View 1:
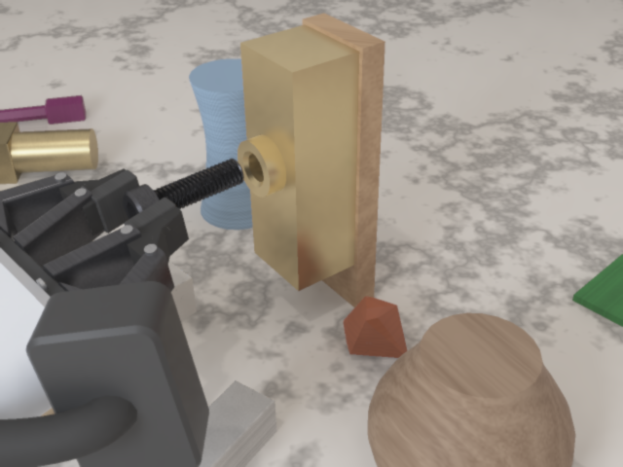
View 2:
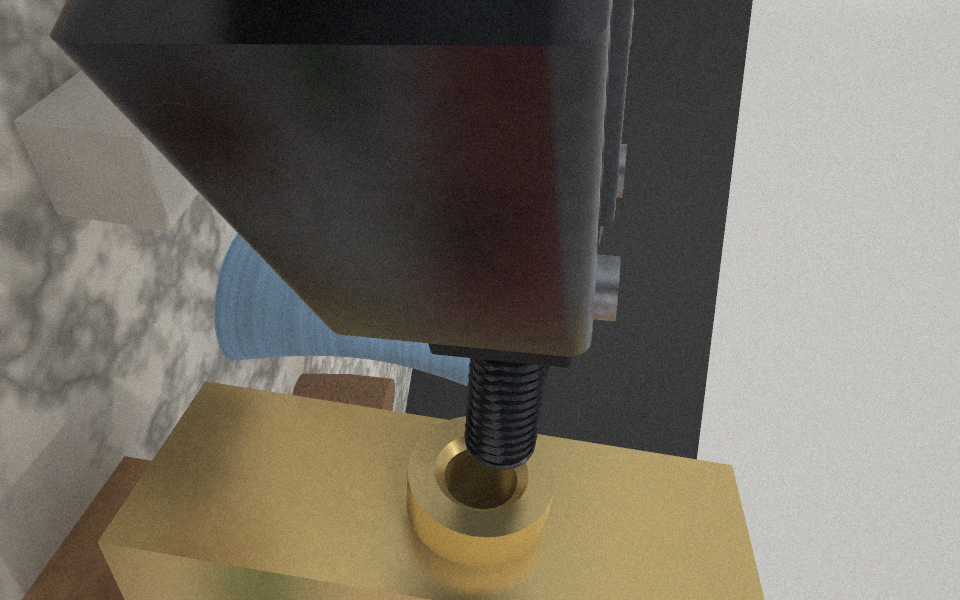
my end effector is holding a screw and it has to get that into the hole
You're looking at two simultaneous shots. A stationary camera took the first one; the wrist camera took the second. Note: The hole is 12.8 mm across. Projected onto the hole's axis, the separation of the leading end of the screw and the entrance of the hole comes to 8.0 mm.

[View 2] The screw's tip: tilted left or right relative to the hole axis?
Right

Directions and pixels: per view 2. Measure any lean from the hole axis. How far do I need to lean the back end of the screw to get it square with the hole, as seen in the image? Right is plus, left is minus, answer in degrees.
2°

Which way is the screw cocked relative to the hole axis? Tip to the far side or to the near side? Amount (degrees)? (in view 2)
Far side, 1 degree
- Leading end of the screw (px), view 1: (236, 170)
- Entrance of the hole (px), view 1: (253, 169)
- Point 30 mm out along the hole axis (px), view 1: (191, 192)
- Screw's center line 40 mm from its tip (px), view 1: (152, 205)
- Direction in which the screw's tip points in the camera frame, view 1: [0.79, -0.38, 0.47]
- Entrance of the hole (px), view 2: (481, 470)
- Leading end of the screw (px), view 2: (499, 442)
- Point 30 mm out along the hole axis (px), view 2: (501, 340)
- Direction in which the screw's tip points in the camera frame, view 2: [-0.06, 0.79, 0.61]
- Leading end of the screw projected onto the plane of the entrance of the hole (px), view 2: (494, 473)
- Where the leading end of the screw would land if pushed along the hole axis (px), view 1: (252, 164)
